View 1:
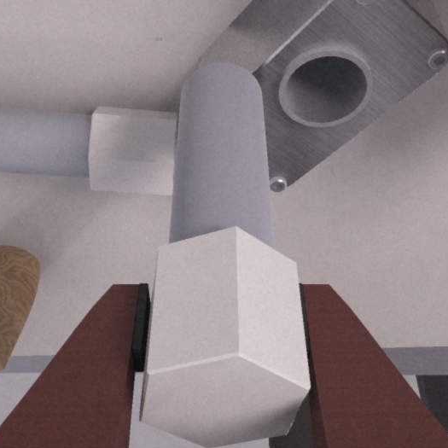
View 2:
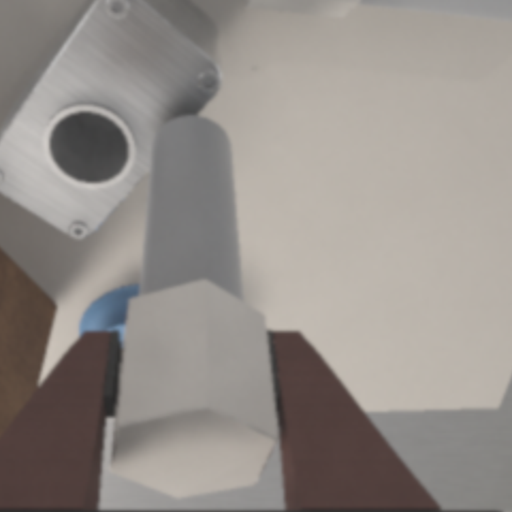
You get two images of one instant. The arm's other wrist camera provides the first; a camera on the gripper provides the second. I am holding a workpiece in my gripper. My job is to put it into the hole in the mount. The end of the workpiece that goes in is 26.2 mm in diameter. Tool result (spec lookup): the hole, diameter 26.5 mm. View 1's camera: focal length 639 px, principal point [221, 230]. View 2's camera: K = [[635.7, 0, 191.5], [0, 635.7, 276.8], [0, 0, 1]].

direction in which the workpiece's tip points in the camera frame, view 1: [0.00, -0.70, 0.72]

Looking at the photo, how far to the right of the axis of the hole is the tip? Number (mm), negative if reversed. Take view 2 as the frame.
33
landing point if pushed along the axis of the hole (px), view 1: [221, 93]
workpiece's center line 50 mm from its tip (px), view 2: [191, 249]
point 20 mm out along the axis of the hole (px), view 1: [332, 131]
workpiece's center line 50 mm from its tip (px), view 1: [221, 197]
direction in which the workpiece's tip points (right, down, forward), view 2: [0.00, -0.70, 0.72]
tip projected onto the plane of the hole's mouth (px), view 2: [191, 146]
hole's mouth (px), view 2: [89, 148]
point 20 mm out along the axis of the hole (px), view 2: [81, 179]
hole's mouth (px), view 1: [325, 91]
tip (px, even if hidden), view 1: [221, 95]
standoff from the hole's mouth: 1 mm

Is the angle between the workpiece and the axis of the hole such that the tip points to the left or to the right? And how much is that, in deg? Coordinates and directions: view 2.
left, 1°
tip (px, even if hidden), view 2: [191, 148]

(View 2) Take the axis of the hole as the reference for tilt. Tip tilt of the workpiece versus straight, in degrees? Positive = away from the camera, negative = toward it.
-5°

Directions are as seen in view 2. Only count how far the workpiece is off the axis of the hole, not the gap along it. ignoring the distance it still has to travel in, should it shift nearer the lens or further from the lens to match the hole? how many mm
further from the lens, 7 mm
